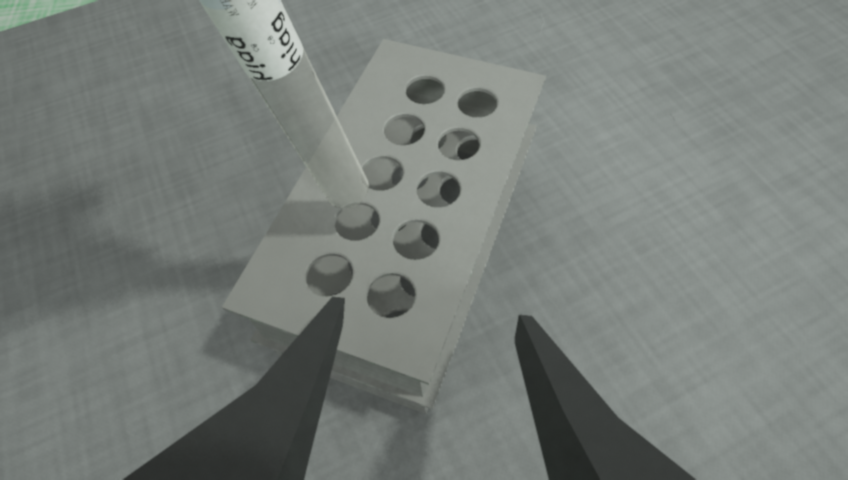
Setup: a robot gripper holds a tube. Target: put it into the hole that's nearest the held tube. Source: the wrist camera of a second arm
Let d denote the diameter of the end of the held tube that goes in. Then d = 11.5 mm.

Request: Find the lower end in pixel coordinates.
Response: (348, 191)
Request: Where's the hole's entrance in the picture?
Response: (356, 220)
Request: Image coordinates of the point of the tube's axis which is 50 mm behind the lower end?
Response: (269, 50)
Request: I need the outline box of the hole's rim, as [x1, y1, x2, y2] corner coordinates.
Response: [334, 201, 379, 239]
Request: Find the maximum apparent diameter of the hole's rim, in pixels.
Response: 46 px
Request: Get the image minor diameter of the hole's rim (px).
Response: 38 px
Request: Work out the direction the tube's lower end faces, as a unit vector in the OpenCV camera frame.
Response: [0.17, 0.44, 0.88]
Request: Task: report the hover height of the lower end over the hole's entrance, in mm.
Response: 14.6 mm
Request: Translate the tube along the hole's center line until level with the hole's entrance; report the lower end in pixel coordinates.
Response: (356, 221)
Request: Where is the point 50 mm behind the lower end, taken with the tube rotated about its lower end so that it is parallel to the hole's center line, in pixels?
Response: (304, 32)
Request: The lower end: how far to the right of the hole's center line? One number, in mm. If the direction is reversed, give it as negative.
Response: -0.1
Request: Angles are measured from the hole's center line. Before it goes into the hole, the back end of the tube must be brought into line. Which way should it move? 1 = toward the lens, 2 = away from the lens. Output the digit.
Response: 2
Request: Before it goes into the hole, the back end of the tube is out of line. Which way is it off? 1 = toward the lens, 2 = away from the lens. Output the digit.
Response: 1
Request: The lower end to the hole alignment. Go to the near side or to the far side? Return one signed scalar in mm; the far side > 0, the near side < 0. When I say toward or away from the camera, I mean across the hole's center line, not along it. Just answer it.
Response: 0.2
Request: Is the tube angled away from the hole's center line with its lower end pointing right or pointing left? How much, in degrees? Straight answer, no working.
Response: right, 8.0°
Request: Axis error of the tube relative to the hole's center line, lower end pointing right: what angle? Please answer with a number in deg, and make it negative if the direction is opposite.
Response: 8.0
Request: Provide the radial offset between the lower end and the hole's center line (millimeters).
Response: 0.2 mm
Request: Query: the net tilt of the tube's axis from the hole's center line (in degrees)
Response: 8.3°
